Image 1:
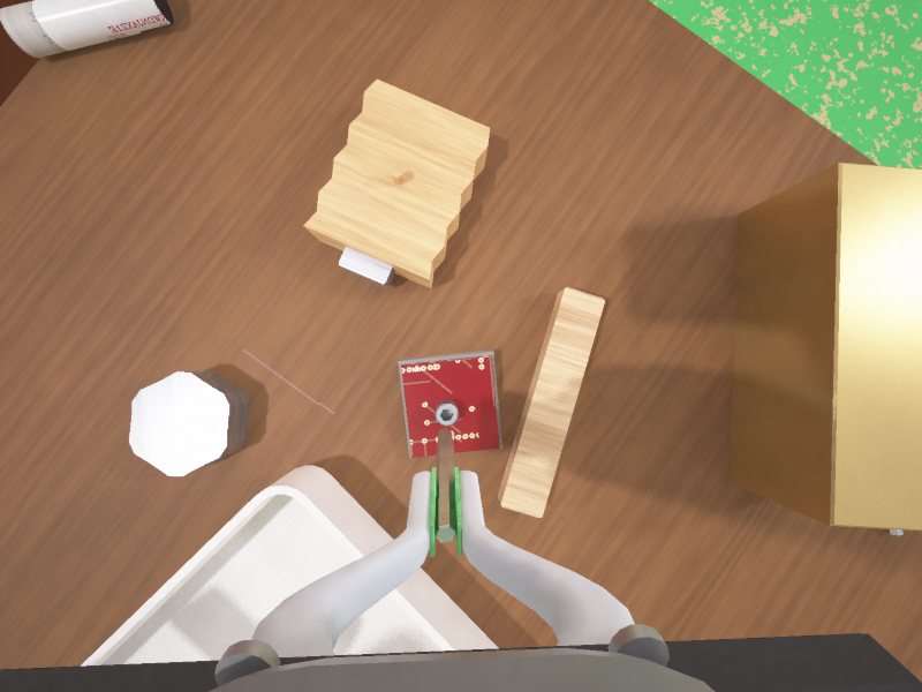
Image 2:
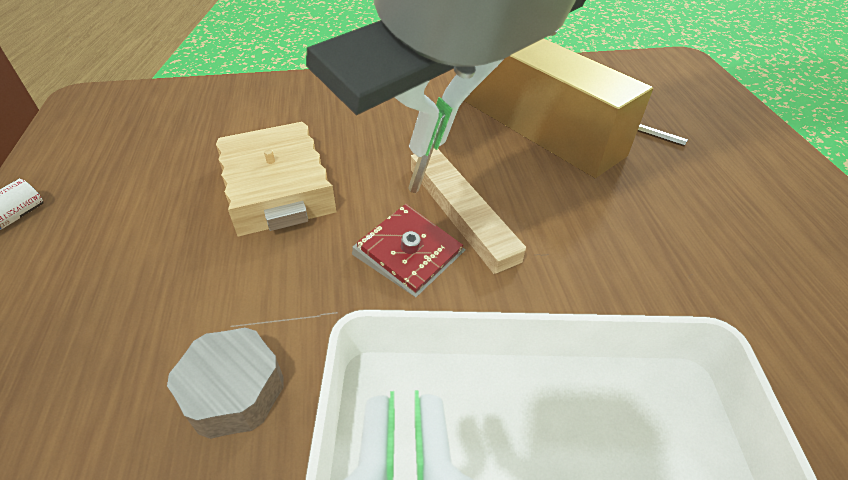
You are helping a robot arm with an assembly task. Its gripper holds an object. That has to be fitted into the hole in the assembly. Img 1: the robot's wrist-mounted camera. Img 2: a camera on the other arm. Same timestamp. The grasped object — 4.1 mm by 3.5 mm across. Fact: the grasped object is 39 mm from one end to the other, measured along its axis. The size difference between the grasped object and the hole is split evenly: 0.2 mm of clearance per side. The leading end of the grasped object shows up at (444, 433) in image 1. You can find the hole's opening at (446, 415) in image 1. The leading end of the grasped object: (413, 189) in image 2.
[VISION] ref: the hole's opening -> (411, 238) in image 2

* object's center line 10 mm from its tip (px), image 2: (419, 172)
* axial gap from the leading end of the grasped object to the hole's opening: 28 mm
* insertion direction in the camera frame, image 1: [-0.04, -0.11, 0.99]
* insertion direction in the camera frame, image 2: [-0.13, 0.61, 0.78]
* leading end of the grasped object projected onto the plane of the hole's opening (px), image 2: (405, 234)
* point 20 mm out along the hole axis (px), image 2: (417, 206)
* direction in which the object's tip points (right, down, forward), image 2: [-0.23, 0.52, 0.82]

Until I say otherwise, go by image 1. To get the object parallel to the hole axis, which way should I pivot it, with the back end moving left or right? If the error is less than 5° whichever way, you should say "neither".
neither
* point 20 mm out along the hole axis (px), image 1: (447, 434)

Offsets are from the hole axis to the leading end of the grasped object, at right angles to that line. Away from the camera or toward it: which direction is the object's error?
Toward the camera.

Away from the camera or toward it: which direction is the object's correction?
Away from the camera.
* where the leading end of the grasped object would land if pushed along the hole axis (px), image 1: (444, 407)

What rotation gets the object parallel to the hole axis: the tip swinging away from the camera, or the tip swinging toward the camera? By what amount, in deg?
8° away

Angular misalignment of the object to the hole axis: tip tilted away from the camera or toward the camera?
toward
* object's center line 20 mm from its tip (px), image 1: (445, 474)
